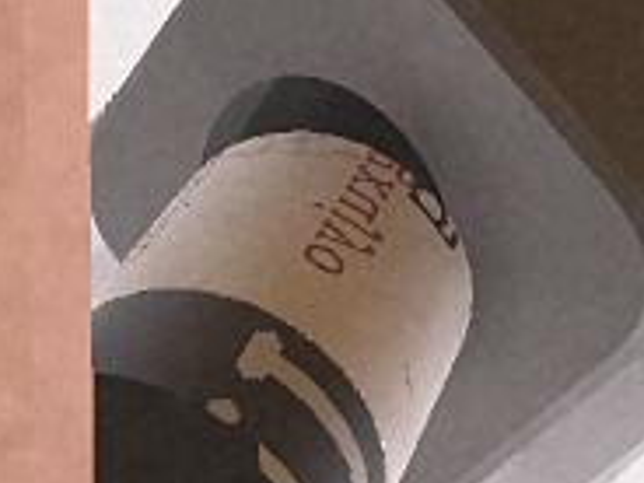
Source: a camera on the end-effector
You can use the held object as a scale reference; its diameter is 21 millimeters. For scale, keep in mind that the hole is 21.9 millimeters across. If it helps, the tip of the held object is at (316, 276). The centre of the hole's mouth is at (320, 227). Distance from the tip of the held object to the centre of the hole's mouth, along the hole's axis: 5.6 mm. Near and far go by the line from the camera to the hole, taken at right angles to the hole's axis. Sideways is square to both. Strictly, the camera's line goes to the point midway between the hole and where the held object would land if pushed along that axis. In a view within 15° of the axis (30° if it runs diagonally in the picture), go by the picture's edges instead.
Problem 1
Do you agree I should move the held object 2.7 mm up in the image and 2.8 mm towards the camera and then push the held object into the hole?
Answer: Not yet. That move goes the wrong way. Swing the held object's back end 14° up in the image and 16° away from the camera, pivoting on its tip. Shift the held object 2.7 mm up in the image and 2.8 mm away from the camera. Then guide it straight in.
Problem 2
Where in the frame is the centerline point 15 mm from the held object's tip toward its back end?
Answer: (245, 389)
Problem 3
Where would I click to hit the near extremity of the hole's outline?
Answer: (425, 164)
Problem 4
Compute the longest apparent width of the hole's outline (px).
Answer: 316 px
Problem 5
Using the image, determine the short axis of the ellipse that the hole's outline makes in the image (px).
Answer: 228 px
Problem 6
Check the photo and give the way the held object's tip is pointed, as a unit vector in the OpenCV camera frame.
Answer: [0.36, -0.47, 0.81]
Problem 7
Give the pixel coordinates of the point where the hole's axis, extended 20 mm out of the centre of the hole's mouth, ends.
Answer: (126, 338)
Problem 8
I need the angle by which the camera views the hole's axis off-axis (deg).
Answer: 44°
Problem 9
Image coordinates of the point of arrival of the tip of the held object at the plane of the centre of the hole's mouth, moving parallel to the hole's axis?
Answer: (366, 246)
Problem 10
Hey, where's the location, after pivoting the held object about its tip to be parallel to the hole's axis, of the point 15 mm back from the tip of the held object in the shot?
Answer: (167, 365)
